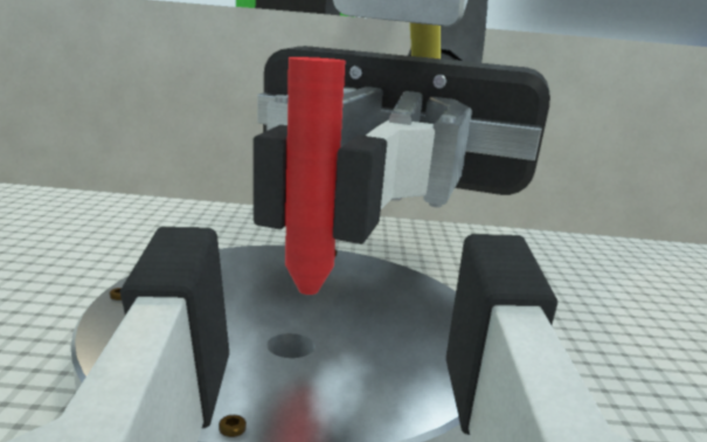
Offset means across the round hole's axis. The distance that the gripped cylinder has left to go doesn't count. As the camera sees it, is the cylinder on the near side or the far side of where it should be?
the far side

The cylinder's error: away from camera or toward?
Away from the camera.

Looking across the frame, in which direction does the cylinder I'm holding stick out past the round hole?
To the right.

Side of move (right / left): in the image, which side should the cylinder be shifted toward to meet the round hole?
Left
